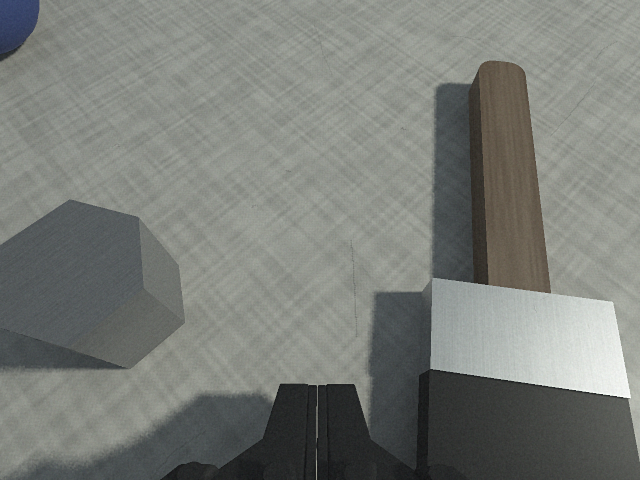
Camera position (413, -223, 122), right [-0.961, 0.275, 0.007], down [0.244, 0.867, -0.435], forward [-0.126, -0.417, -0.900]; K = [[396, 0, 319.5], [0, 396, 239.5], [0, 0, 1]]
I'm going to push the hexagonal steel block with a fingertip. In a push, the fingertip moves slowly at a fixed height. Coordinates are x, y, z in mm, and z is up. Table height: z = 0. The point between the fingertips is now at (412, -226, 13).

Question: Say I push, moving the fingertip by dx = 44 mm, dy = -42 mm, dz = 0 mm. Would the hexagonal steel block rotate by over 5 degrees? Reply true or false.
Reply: false

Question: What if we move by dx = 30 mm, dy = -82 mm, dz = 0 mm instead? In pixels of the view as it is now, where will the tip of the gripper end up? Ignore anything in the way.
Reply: (161, 179)
